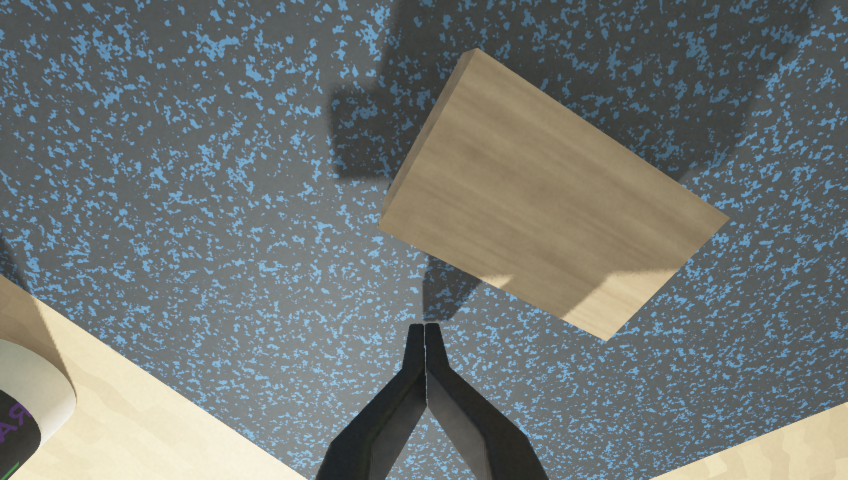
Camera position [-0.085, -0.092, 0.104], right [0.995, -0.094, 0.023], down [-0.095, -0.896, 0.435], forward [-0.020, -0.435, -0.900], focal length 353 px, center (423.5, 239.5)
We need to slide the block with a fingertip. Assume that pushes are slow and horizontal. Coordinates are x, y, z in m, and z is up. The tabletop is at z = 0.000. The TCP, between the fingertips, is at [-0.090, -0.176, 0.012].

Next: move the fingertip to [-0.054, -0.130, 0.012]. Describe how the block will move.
It slides along with almost no turn.

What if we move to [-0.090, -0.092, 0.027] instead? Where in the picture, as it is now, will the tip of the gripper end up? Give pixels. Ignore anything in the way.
[387, 72]

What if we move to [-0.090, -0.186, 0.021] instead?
[428, 390]

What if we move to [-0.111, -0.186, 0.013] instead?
[369, 375]
